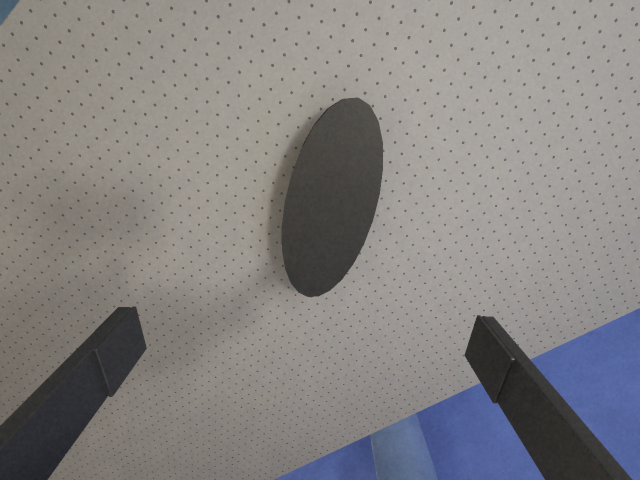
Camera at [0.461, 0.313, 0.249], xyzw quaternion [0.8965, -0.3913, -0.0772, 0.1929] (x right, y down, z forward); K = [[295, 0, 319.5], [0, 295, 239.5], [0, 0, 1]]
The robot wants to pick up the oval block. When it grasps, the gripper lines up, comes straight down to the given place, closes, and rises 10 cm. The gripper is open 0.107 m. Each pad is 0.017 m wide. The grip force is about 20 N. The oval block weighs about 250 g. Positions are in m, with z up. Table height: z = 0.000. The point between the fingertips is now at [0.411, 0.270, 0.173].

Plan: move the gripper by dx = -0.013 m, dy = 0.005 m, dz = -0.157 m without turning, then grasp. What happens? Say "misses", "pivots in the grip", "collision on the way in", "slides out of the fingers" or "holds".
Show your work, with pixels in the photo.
Open fingertips: [231, 202] and [362, 207]
Their height above the table: 0.015 m
Way in: a finger hits the oval block at [364, 223].
Answer: collision on the way in
